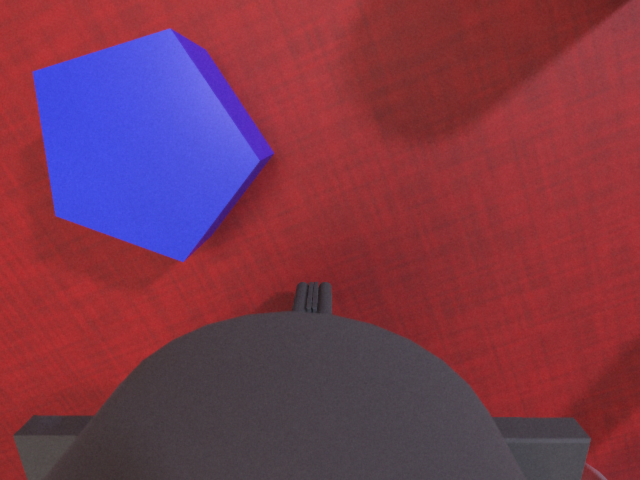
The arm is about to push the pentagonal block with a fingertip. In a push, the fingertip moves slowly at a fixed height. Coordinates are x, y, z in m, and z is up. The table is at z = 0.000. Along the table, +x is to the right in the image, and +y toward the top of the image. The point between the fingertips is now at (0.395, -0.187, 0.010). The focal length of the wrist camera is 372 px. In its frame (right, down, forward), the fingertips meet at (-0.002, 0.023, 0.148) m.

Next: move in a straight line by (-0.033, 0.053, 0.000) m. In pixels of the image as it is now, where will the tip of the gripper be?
(221, 161)

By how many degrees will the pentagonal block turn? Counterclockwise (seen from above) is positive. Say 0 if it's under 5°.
16
